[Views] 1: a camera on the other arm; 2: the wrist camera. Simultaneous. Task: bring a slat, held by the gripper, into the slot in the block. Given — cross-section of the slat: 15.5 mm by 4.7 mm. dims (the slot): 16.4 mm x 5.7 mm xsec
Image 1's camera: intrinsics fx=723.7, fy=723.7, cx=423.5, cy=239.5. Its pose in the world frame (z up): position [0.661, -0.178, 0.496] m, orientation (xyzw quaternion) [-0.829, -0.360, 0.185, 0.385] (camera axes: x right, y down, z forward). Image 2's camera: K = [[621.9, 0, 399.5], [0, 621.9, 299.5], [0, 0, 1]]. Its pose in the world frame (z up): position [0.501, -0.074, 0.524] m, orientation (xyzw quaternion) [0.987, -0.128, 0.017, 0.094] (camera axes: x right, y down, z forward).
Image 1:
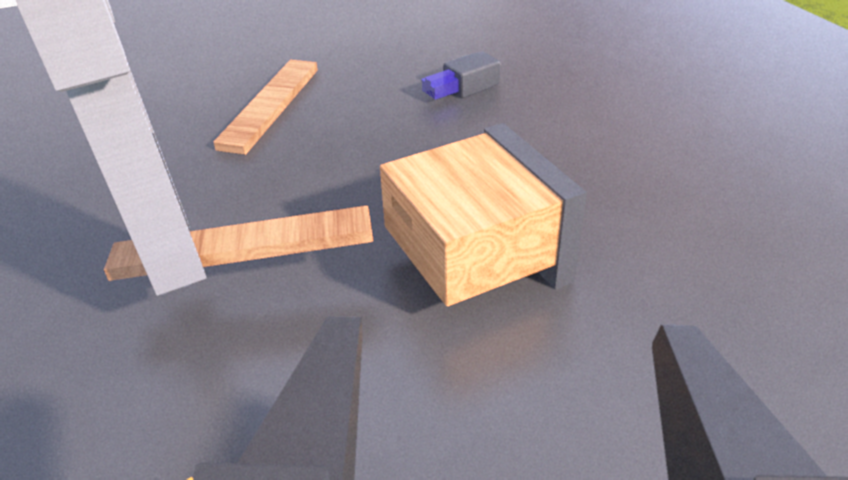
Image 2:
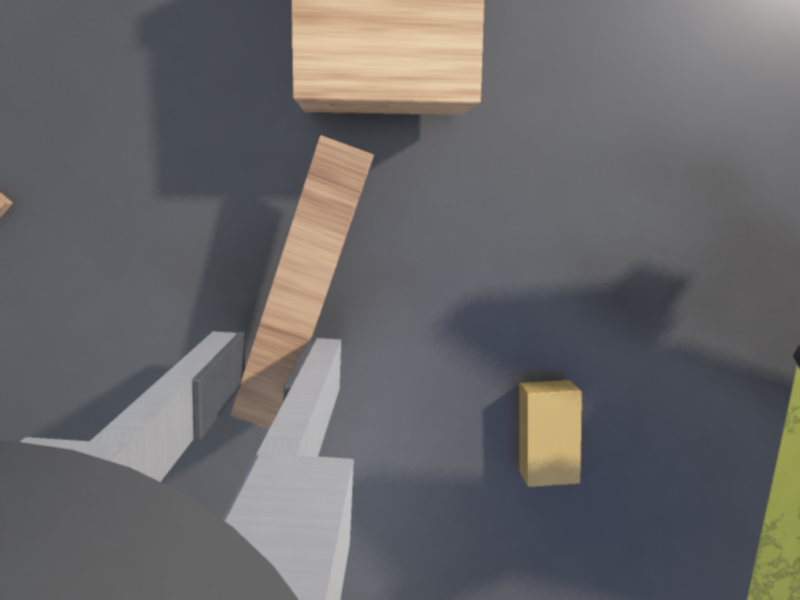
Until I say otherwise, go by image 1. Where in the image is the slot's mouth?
(401, 212)

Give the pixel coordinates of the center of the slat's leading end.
(370, 223)

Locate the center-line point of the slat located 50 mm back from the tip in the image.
(225, 244)

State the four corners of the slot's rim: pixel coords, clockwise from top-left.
(391, 193), (412, 219), (412, 232), (392, 206)

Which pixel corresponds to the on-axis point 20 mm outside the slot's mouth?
(348, 230)

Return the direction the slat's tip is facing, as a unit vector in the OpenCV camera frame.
[0.99, -0.15, 0.06]

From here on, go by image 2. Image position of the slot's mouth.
(359, 105)

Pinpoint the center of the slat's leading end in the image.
(347, 145)

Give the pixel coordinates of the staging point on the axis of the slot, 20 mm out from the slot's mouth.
(359, 179)

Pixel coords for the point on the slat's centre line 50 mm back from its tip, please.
(293, 307)

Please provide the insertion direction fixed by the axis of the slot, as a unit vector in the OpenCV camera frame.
[0.01, -0.98, -0.18]

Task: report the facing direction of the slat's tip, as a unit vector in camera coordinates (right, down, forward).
[0.34, -0.92, -0.19]

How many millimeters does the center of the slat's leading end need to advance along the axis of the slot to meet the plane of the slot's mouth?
10.6 mm

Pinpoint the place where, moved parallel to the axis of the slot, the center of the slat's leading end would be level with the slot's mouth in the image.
(347, 106)

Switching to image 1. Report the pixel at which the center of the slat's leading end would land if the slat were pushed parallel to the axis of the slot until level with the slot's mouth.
(397, 214)

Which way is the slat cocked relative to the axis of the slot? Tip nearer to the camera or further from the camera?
Nearer

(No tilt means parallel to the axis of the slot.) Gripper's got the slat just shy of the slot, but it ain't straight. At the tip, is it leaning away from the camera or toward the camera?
Toward

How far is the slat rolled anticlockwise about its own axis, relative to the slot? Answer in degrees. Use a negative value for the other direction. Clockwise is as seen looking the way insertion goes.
4.5

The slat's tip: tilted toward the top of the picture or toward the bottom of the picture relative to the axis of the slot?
Down

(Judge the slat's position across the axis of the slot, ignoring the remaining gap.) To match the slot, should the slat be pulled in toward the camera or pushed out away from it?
Pulled in
